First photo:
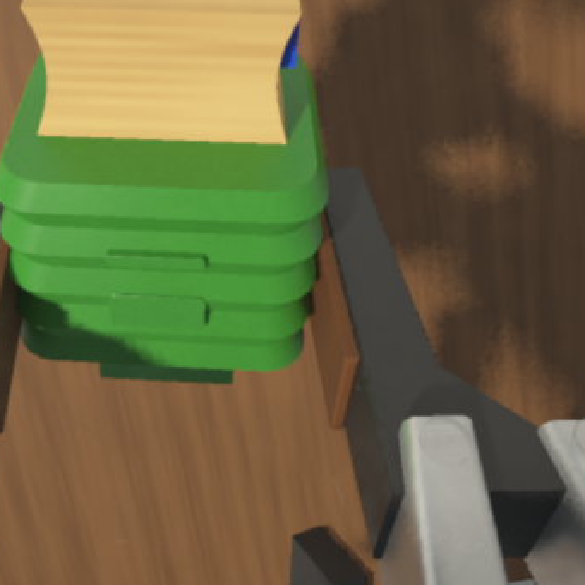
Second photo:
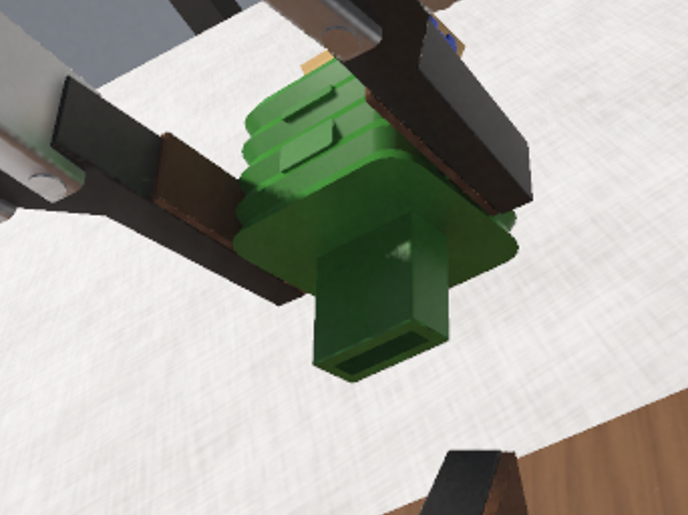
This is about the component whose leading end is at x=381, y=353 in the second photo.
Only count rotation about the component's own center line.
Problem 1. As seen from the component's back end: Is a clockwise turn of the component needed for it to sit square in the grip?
no
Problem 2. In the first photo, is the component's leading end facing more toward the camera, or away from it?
away
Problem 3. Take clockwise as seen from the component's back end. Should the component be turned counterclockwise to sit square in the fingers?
yes
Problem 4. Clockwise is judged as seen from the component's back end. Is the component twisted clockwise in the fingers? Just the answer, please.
yes
